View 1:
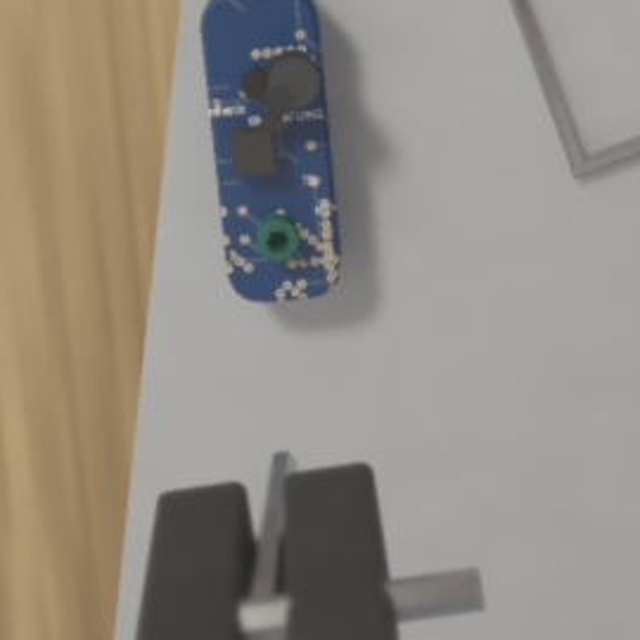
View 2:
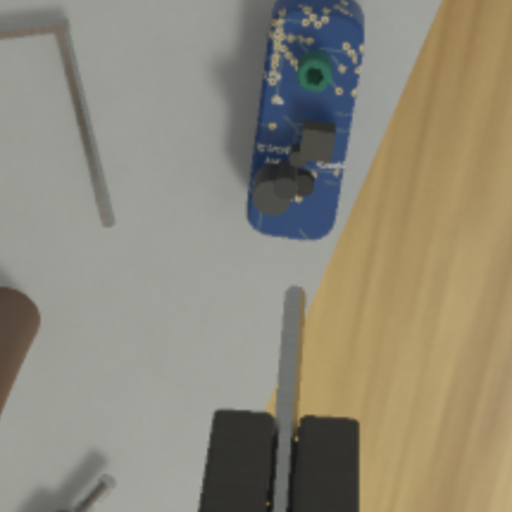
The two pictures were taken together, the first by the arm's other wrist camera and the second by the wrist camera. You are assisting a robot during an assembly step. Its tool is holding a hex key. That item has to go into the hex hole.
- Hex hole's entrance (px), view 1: (278, 242)
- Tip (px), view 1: (282, 464)
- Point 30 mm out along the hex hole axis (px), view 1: (279, 307)
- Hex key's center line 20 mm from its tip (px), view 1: (276, 519)
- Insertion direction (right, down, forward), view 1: [0.00, -0.18, 0.98]
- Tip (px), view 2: (295, 292)
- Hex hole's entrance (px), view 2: (314, 76)
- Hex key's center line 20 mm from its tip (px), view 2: (288, 395)
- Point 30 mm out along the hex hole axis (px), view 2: (308, 143)
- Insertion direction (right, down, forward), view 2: [-0.02, -0.49, 0.87]
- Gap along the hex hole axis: 78.9 mm
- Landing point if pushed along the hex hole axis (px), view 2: (313, 78)
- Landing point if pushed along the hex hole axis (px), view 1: (278, 240)
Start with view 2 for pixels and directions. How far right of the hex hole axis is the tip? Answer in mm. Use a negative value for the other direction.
-0.1
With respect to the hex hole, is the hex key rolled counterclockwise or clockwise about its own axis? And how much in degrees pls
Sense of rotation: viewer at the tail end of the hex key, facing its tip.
Unclear from this view: somewhere between 6.0 degrees clockwise and 23.0 degrees counterclockwise. A closer look or another angle would help.
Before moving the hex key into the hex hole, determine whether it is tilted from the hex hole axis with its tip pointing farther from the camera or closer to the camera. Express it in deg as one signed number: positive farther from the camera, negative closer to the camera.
-11.7
